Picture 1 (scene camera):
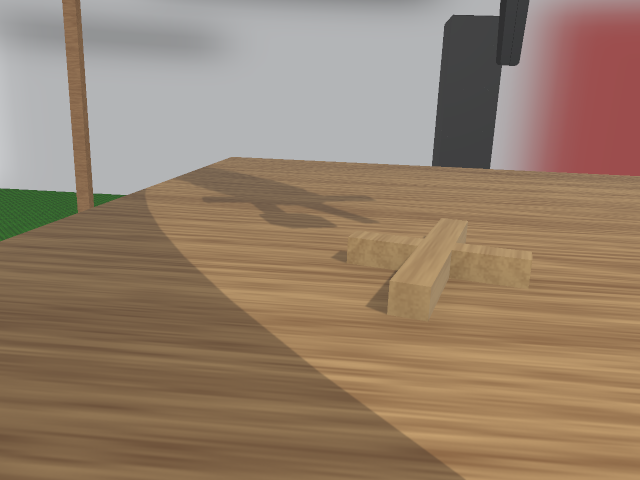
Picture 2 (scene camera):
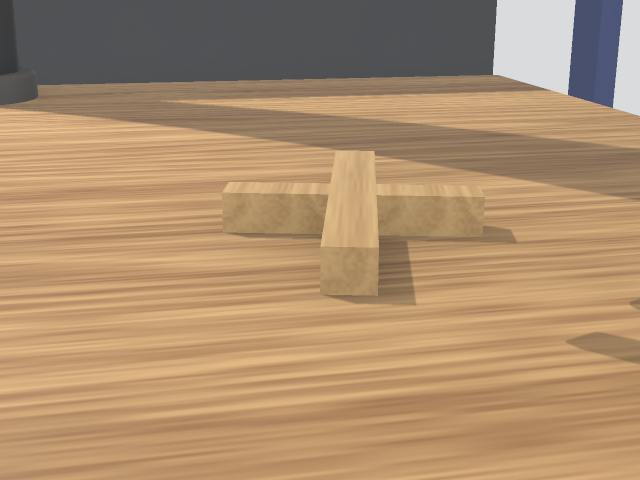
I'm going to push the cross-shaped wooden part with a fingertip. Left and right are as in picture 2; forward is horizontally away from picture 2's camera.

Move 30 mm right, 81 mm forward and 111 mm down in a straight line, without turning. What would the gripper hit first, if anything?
The cross-shaped wooden part
